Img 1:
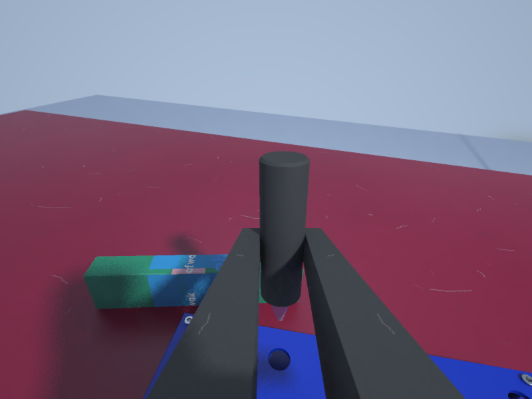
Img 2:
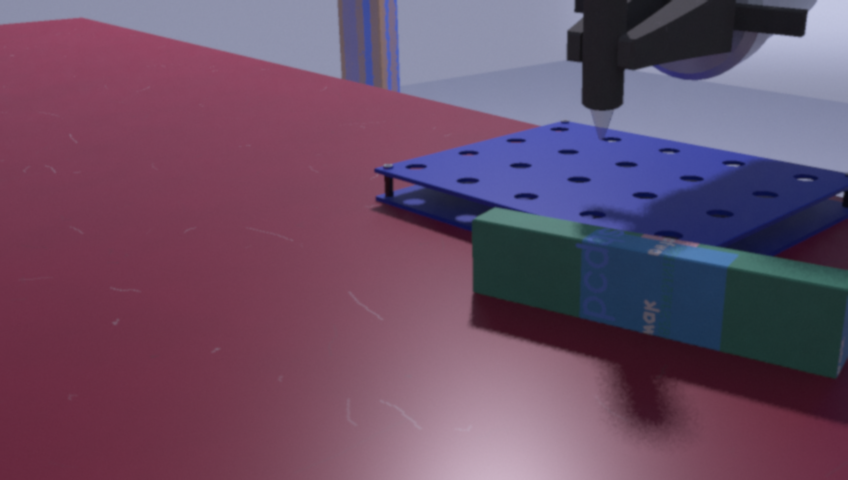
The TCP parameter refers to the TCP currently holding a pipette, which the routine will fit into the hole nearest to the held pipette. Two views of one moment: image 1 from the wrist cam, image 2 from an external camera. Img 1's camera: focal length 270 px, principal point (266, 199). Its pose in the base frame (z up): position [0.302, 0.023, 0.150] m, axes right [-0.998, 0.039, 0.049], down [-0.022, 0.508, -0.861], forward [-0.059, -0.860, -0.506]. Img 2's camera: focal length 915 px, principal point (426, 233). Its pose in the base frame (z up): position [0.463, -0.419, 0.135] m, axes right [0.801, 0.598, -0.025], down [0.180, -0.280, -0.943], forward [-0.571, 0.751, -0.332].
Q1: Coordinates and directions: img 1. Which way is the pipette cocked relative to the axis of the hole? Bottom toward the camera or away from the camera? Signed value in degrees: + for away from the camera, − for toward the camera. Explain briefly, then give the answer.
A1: Bottom at (279, 319)
50 mm back along its center line: (282, 226)
If it were straight, that would be at (289, 234)
The difference has a component of 7.8 px away from the camera
At about 1.56 px/mm, that's 7.8 / 1.56 = 5.0 mm
Its top leans asin(5.0 / 50) = 6° that way, so its bottom points toward the camera
Final answer: -6
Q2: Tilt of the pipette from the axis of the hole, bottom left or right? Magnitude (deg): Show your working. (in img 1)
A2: Bottom at (279, 319)
50 mm back along its center line: (282, 226)
If it were straight, that would be at (289, 234)
The difference has a component of 8.5 px left
At about 2.6 px/mm, that's 8.5 / 2.6 = 3.3 mm
Its top leans asin(3.3 / 50) = 4° that way, so its bottom points right
Final answer: Right, 4°
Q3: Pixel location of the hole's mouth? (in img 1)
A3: (279, 358)
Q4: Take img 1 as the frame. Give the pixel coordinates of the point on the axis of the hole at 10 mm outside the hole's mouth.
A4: (280, 348)
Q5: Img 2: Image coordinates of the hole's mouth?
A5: (592, 214)
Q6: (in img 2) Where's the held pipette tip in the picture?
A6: (601, 139)
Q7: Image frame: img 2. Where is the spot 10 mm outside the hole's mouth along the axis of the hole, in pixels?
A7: (593, 193)
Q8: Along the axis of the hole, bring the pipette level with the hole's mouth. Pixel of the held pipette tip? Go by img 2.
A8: (598, 214)
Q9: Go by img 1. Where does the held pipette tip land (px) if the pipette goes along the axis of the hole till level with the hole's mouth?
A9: (274, 360)
